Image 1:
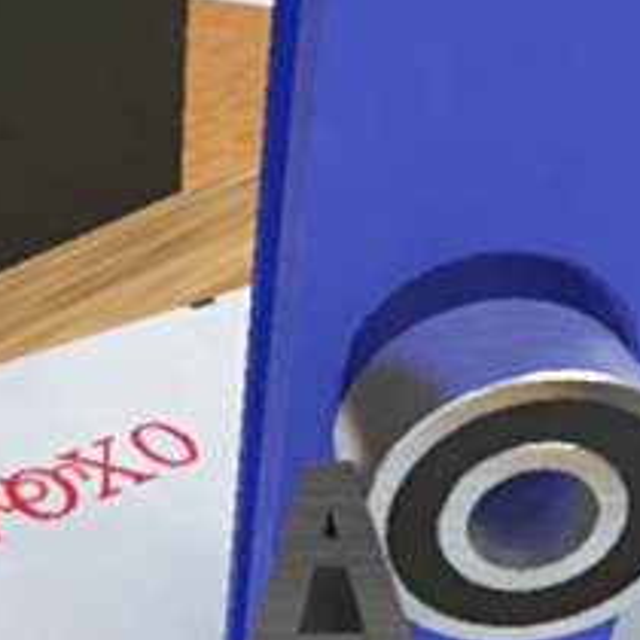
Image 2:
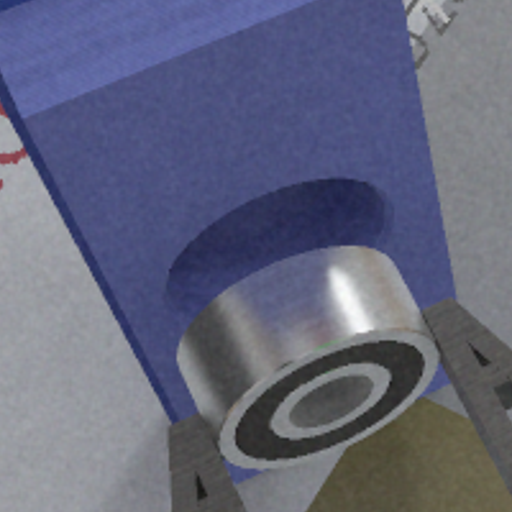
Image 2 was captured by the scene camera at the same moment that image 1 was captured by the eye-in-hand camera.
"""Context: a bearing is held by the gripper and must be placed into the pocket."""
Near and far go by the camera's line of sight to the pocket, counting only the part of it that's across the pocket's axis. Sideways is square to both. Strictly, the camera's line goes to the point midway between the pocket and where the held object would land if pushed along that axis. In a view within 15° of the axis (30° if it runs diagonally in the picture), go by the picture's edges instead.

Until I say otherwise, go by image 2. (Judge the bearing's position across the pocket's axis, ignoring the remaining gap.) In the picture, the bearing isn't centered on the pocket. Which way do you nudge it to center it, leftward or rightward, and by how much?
Rightward, 2.7 mm

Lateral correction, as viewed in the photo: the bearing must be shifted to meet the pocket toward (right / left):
Right

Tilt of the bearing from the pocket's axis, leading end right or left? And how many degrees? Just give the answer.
0°

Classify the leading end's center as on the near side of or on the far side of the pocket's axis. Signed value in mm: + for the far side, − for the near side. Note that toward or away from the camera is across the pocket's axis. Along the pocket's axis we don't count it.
0.0

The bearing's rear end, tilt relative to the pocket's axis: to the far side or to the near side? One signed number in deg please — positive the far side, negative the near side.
0
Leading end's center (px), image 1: [486, 434]
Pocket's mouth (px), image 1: [484, 386]
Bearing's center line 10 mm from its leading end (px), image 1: [518, 494]
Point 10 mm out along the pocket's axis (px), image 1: [514, 437]
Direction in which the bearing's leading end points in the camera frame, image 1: [0.01, -0.49, 0.87]
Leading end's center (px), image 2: [290, 319]
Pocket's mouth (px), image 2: [281, 257]
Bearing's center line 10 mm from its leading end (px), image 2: [319, 377]
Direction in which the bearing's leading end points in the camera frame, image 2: [-0.49, -0.78, 0.39]
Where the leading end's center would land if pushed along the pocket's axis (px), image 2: [263, 265]
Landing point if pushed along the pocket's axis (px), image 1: [460, 387]
